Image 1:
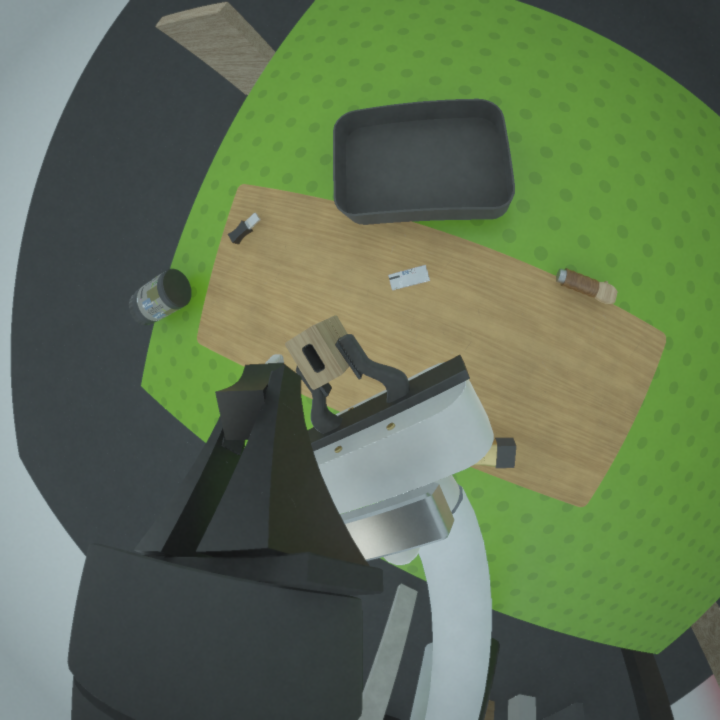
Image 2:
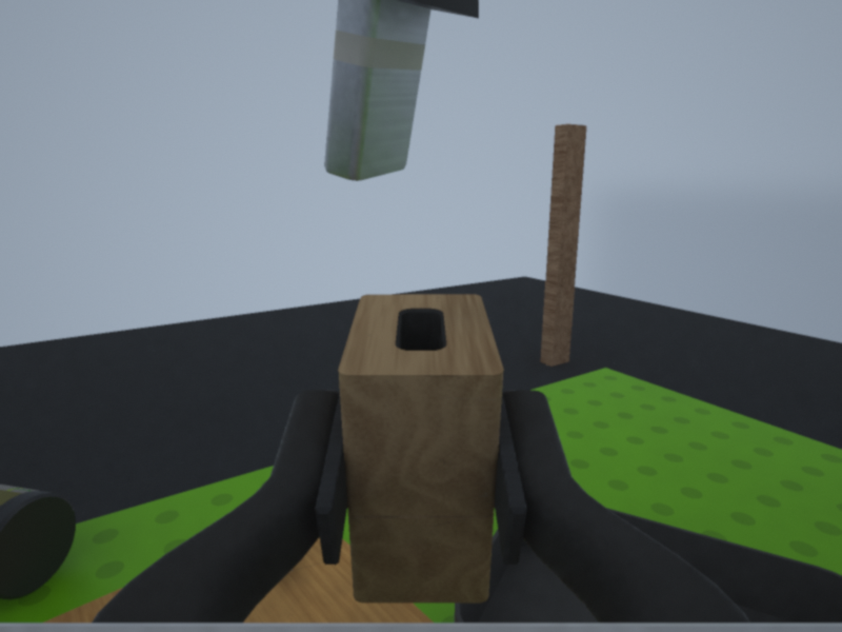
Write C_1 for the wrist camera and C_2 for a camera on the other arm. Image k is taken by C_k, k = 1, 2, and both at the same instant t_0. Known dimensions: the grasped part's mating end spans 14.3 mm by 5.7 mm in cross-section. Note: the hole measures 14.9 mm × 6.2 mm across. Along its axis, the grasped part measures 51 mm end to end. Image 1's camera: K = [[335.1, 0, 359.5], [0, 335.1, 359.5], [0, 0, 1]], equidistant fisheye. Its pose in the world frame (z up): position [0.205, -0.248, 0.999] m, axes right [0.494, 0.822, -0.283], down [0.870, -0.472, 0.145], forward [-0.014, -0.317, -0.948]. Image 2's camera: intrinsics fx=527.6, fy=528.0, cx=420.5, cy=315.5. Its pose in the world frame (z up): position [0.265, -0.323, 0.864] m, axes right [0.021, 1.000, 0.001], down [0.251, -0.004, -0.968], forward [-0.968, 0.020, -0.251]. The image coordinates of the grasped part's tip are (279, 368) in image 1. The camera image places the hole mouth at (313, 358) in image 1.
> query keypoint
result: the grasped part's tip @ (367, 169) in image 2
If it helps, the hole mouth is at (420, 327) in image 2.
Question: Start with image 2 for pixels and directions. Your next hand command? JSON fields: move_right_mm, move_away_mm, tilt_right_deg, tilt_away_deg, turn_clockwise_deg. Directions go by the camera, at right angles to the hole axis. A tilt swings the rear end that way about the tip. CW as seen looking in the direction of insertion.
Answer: {"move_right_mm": 7.3, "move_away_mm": -5.2, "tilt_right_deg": -10, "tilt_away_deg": 7, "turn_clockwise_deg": -28}
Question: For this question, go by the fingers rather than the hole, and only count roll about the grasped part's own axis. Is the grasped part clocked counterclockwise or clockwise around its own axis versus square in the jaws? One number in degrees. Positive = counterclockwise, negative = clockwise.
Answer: -30
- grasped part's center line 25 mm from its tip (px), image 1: (264, 387)
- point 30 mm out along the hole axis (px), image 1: (289, 375)
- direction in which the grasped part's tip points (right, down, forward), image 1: [0.01, -0.28, 0.96]
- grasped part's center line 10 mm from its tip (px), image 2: (376, 94)
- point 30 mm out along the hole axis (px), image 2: (420, 109)
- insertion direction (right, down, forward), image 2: [0.00, 0.93, 0.37]
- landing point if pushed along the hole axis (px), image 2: (372, 315)
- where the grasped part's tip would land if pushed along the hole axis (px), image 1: (297, 357)
